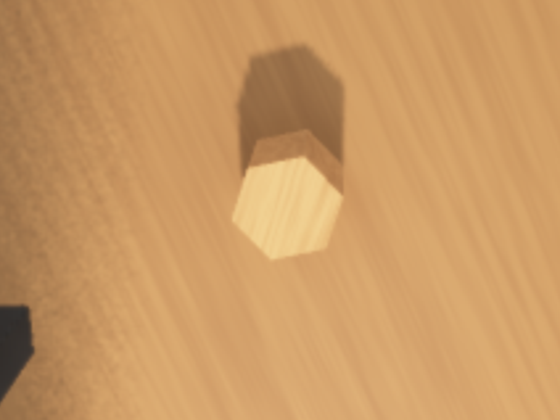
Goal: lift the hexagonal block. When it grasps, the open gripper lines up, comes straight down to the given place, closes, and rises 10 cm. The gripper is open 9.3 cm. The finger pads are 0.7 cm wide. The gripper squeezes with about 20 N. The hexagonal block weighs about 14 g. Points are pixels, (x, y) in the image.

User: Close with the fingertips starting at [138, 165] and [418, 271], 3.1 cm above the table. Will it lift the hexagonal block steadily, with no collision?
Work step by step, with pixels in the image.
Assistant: Way in: clear.
Between the pads: nothing. They close 0.3 cm short of it.
Answer: No.
